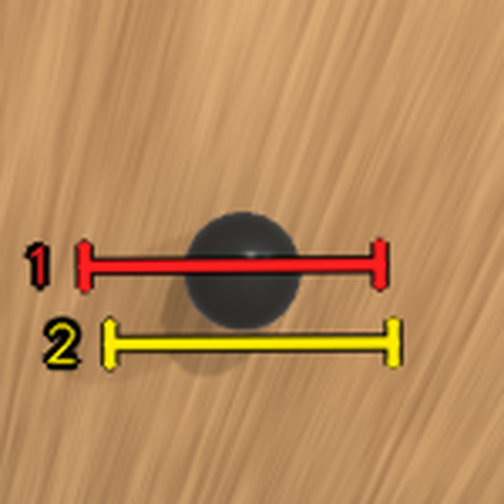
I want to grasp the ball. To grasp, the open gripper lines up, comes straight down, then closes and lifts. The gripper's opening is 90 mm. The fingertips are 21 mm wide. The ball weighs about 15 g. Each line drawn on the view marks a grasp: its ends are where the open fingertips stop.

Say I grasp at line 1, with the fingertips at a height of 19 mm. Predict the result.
It's held firmly, and lifts cleanly.
